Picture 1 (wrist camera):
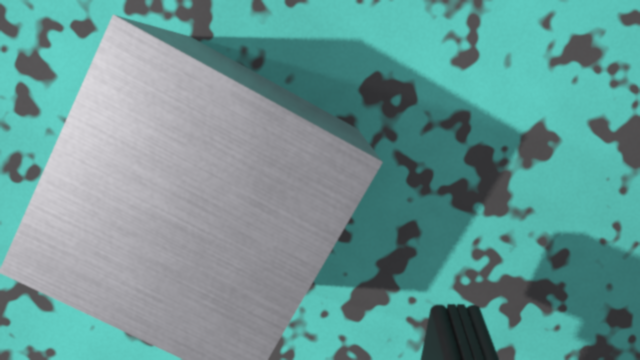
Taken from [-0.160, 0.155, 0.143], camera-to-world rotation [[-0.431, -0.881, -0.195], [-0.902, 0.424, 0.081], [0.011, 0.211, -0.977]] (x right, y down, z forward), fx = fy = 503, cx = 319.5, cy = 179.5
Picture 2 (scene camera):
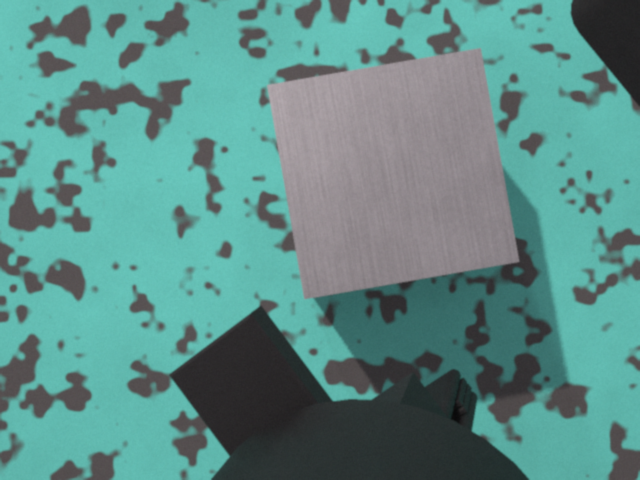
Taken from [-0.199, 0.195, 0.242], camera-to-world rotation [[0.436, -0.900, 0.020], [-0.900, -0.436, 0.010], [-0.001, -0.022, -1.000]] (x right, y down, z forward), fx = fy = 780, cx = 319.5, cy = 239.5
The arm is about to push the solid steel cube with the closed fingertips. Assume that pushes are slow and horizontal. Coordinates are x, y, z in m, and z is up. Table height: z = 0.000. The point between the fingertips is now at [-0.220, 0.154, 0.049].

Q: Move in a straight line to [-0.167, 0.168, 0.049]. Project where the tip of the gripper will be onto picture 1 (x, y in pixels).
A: [268, 141]

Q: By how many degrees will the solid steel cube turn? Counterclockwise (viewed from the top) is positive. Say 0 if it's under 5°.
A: 34
